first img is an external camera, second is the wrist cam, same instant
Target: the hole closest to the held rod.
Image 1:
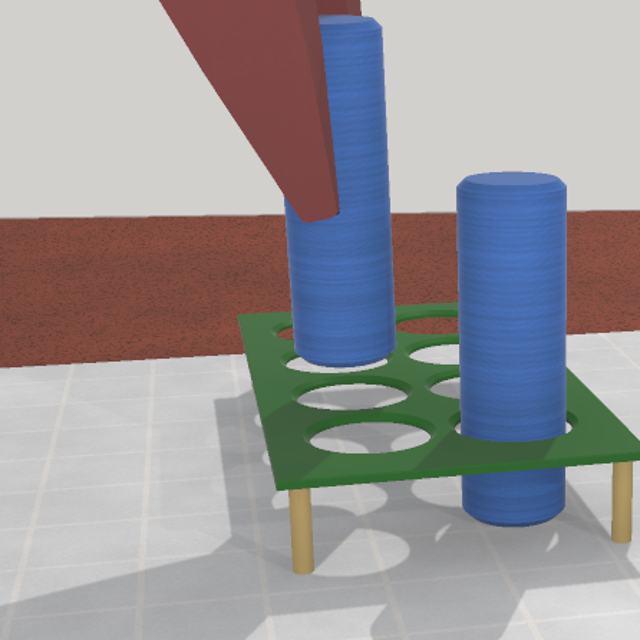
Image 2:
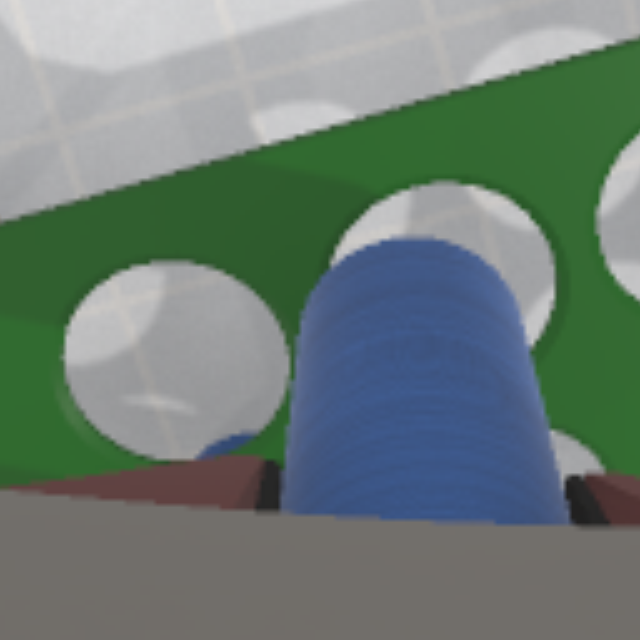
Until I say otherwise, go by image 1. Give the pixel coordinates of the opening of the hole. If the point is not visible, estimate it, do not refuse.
(352, 391)
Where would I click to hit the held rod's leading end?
(346, 354)
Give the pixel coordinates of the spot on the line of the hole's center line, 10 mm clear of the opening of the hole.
(350, 356)
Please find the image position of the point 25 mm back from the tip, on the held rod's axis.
(340, 262)
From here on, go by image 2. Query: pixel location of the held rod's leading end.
(411, 334)
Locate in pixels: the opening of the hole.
(443, 296)
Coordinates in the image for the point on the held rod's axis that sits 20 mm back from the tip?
(416, 411)
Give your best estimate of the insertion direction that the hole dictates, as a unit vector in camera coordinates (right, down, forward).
[-0.05, -0.28, 0.96]
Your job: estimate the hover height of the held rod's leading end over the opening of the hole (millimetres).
11.9
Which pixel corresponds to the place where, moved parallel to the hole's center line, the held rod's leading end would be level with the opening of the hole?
(403, 295)
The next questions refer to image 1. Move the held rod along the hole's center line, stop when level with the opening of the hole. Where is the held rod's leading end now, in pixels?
(348, 397)
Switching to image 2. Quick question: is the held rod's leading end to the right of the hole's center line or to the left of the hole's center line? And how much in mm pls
5.0 mm left
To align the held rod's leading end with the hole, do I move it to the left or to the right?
right
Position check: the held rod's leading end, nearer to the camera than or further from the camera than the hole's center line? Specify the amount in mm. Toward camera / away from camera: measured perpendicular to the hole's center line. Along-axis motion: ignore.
1.4 mm nearer
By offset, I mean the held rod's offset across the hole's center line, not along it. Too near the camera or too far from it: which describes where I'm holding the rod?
Too near the camera.
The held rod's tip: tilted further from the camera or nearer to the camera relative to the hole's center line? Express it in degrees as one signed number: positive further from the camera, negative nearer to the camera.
1
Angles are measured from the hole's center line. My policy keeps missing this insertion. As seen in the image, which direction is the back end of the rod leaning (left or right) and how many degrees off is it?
Left, 3 degrees
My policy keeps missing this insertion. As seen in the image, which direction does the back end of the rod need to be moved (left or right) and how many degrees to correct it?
Right, 3 degrees
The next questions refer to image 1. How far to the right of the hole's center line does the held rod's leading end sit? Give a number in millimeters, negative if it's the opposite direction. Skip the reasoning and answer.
-1.2
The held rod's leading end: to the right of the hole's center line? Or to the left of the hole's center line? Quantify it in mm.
1.2 mm left
